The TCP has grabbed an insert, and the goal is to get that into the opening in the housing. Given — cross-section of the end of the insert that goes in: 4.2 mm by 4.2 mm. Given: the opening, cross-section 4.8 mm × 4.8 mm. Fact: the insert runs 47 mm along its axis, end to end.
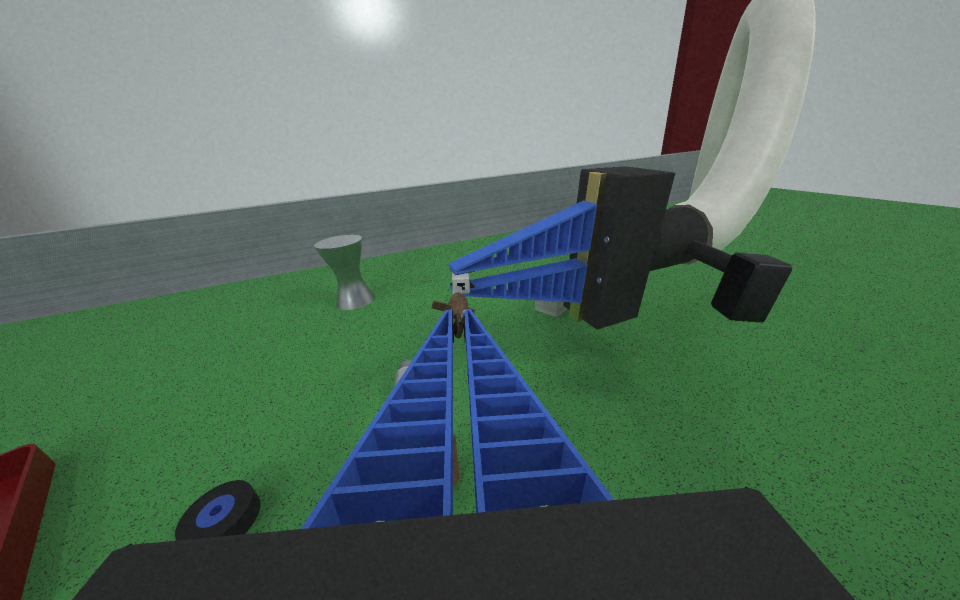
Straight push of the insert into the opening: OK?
Not yet. Swing the insert's rear end 6° closer to the camera, pivoting on its tip. Roll it 20° counterclockwise, as seen from its rear end. Move the insert 2.2 mm right and 0.8 mm closer to the camera. Then slide it straight in.

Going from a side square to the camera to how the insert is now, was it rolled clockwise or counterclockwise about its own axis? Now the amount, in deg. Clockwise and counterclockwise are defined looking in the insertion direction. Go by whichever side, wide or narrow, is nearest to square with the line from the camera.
Can't tell exactly from this view: somewhere between 50° clockwise and 9° clockwise. A closer look or another angle would help.

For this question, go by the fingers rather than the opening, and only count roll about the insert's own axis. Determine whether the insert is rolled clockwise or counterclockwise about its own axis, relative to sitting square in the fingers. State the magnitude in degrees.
Unclear from this view: somewhere between 53° clockwise and 13° clockwise. A closer look or another angle would help.
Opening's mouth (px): (460, 286)
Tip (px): (457, 288)
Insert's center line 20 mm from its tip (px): (458, 306)
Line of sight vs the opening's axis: 26°
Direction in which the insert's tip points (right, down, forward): [-0.09, -0.57, 0.82]
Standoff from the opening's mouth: 1.4 mm
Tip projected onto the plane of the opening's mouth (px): (457, 287)
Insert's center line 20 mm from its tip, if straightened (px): (458, 303)
